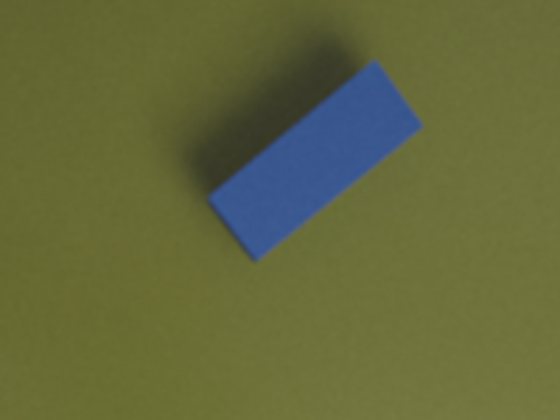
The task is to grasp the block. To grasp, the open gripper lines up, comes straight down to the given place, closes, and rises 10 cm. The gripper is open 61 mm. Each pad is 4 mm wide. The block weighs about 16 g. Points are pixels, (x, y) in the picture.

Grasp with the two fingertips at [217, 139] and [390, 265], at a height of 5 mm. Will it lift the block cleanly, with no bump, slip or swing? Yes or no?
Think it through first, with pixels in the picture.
Way in: clear.
The fingers overlap it by 10 mm from their tips.
Width at the pads: 23 mm
Once gripped, the pads press on it about 10° from head-on.
Weight: about 16 g
Center of mass: [311, 165], 9 mm horizontally from the middle of where it's gripped
The pads can hold that.
Answer: Yes
